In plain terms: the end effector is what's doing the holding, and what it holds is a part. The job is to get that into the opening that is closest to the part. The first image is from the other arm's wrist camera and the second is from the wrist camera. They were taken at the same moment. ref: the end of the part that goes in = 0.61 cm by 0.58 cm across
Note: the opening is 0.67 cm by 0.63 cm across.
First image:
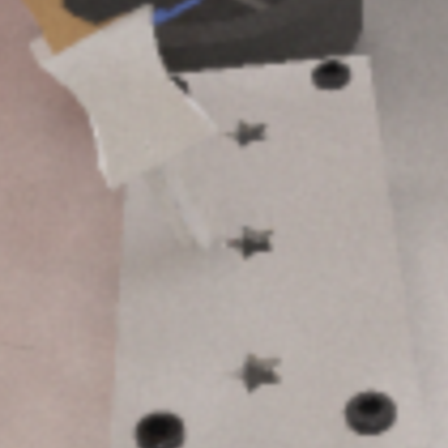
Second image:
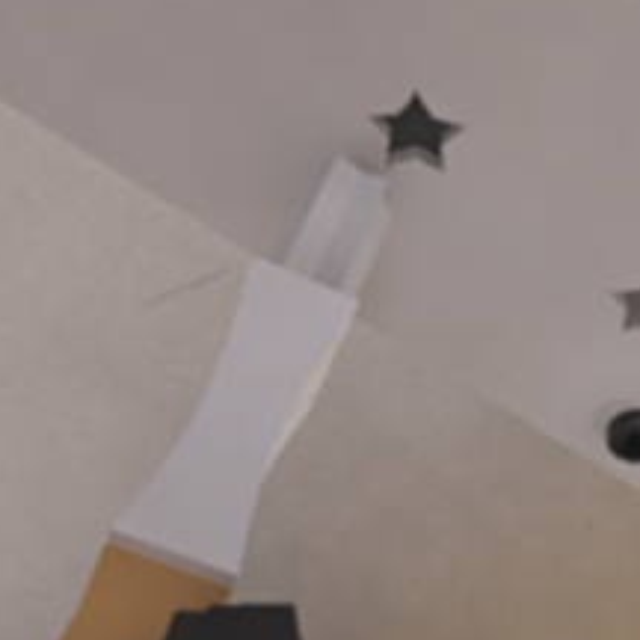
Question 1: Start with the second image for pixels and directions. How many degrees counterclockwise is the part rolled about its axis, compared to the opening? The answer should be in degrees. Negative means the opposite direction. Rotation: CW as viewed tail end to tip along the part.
18
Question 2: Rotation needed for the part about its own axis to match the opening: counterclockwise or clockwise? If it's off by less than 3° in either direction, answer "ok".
Clockwise
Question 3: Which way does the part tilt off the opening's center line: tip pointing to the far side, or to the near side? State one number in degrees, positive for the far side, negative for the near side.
-14
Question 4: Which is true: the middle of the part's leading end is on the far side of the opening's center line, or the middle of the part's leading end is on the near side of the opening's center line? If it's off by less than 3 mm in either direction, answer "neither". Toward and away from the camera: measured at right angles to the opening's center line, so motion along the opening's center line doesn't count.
Far side
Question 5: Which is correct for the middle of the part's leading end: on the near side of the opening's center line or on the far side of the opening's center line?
Far side
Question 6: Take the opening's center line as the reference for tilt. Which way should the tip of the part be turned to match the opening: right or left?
Left
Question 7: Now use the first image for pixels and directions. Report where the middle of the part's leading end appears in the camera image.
(206, 235)
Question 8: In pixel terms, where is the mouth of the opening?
(251, 241)
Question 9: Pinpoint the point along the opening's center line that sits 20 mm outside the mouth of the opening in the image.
(232, 108)
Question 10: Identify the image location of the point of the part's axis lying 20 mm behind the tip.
(135, 108)
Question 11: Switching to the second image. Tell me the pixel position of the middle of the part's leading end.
(356, 187)
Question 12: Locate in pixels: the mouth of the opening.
(415, 136)
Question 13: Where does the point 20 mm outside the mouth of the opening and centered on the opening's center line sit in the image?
(386, 325)
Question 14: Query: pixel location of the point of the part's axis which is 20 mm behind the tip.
(247, 416)
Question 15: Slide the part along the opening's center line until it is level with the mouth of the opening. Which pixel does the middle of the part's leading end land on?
(358, 179)
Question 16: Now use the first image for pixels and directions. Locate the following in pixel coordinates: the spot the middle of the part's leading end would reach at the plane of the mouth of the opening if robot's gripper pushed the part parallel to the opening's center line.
(207, 241)
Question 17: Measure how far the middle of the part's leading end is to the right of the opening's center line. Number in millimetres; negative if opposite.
-5.5
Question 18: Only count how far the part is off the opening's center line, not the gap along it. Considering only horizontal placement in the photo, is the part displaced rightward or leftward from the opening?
It's displaced leftward.
